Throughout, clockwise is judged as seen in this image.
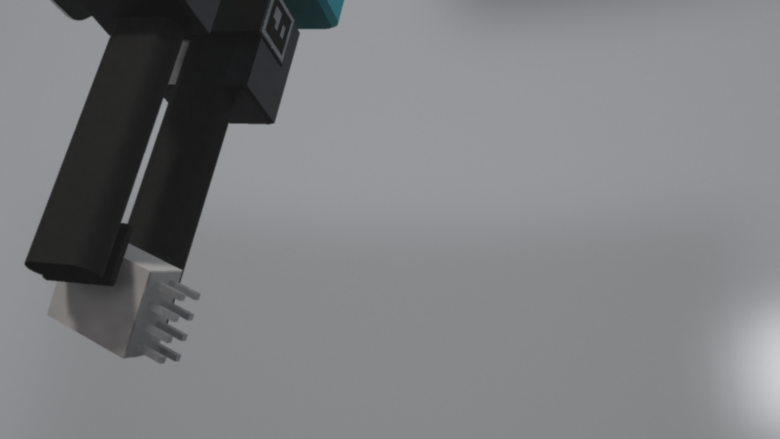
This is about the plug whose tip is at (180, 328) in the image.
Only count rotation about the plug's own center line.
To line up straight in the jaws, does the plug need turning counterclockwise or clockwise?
clockwise
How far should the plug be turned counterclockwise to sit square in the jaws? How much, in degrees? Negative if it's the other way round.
-26
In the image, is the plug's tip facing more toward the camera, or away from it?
toward
